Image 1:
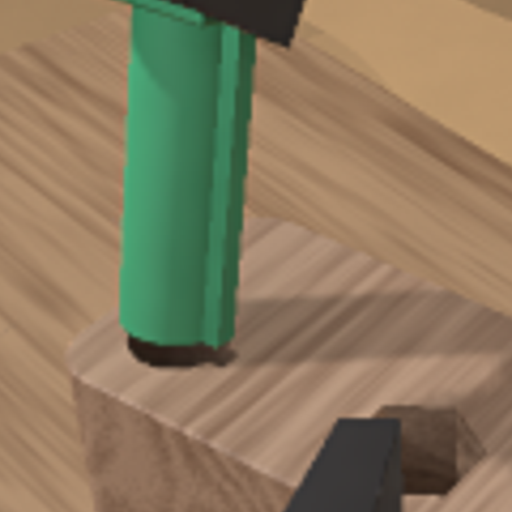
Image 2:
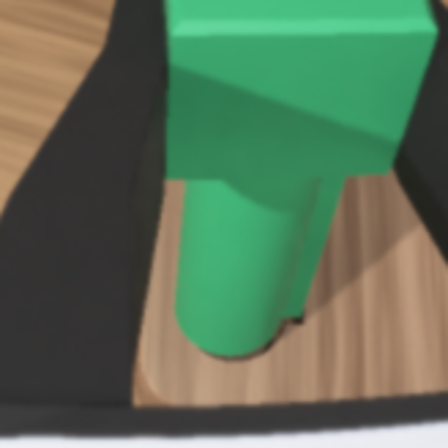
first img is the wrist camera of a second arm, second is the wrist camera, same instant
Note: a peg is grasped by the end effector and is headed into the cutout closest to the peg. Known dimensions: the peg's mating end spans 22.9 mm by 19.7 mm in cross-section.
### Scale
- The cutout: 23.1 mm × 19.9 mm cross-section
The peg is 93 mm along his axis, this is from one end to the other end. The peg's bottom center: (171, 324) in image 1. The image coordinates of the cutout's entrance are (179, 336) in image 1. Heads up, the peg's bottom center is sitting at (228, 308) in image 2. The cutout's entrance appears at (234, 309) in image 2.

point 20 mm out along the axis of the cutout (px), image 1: (168, 253)
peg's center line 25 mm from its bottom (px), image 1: (178, 204)
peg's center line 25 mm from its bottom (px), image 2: (240, 242)
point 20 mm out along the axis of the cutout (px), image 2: (249, 288)
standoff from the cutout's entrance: 2.5 mm
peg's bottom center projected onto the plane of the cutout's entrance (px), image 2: (226, 311)
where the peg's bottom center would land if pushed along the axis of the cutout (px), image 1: (172, 334)
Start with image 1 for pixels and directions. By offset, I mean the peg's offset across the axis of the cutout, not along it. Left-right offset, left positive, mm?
1.2 mm
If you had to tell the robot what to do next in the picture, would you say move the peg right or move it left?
I'd say move it right.
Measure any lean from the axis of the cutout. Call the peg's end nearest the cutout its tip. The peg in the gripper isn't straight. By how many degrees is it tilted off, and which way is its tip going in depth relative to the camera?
11.9°, tip toward the camera
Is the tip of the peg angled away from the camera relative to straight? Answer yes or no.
no
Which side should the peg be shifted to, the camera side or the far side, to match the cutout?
The camera side, 0.9 mm.
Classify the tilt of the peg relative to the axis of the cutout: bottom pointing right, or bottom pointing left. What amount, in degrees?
9.6° left
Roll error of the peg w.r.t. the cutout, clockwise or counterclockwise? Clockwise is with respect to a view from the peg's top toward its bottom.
counterclockwise
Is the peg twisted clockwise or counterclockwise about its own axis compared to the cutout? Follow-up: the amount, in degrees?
2.7° counterclockwise
